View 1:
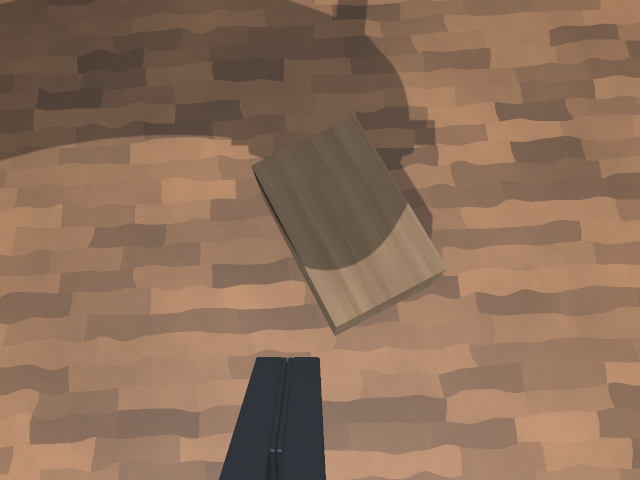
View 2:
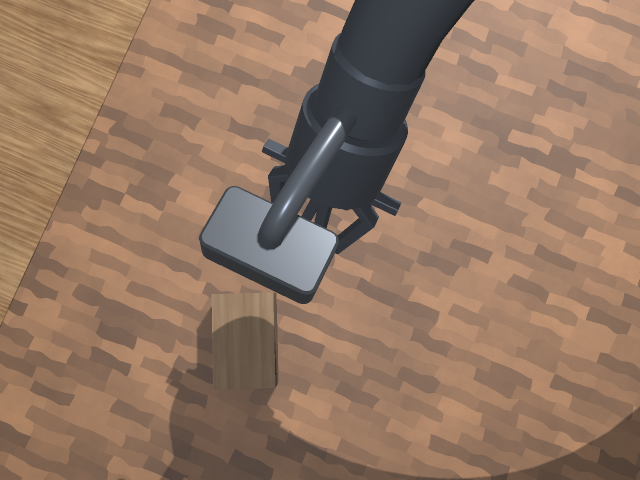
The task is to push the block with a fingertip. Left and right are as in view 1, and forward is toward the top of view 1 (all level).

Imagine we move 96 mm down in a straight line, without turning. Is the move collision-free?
Yes
